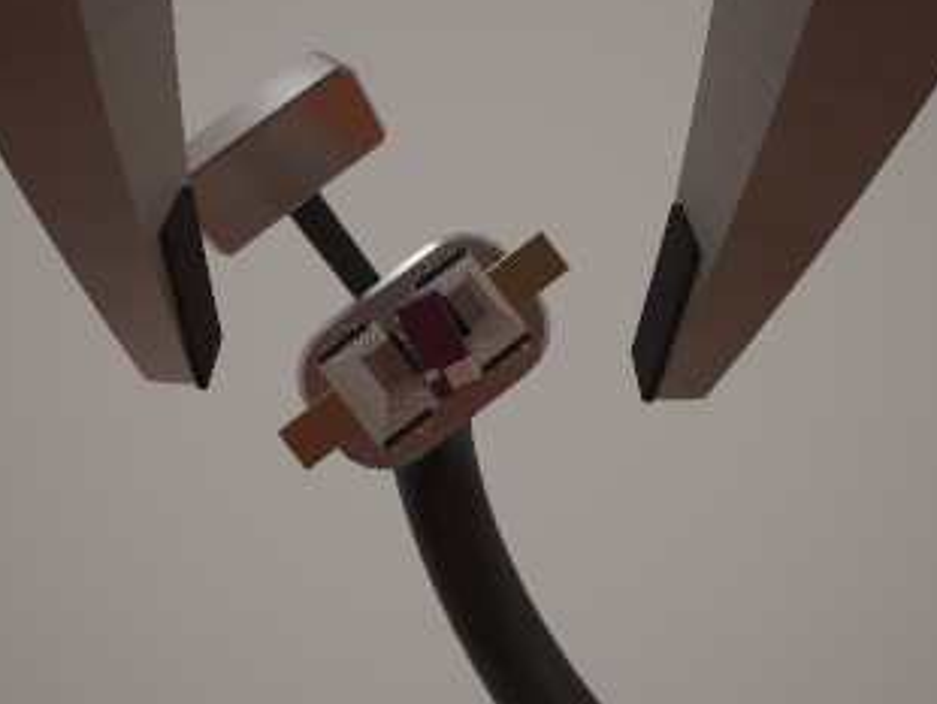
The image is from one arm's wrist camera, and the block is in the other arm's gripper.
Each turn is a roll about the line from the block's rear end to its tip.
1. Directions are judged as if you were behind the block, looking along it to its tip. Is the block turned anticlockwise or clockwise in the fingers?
anticlockwise

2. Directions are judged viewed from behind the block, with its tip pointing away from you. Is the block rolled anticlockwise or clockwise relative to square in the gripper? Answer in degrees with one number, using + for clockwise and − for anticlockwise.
-12
